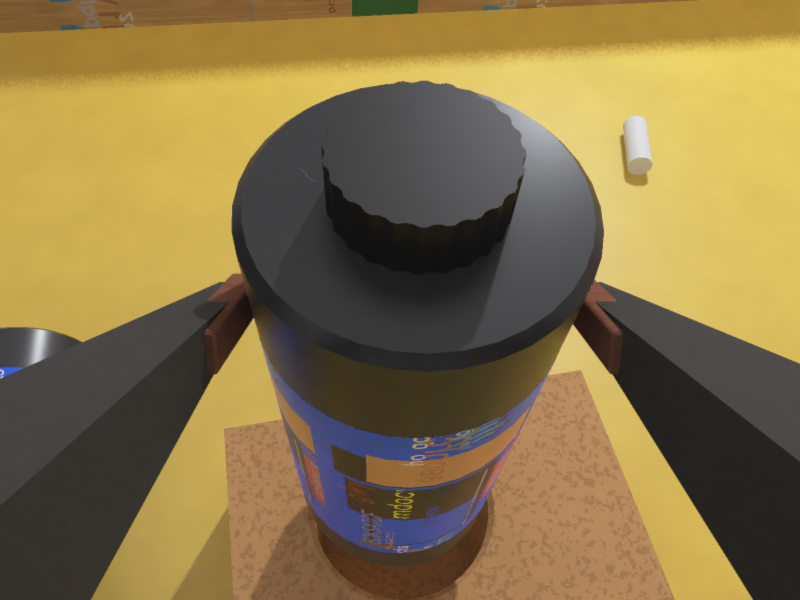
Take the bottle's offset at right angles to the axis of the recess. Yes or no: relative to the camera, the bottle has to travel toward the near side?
Yes
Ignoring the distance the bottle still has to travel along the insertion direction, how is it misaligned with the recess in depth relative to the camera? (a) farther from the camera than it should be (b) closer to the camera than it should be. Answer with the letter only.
a
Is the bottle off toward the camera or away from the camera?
away from the camera
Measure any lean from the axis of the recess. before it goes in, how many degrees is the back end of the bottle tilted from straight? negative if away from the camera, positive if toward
+2.2°
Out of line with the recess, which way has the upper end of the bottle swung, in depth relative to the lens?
Toward the lens
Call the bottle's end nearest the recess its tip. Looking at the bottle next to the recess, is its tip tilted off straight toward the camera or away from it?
Its tip is tilted off away from the camera.
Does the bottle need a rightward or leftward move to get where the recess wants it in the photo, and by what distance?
Rightward, 3.9 mm
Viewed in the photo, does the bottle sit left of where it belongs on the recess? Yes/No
Yes
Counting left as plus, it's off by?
3.9 mm
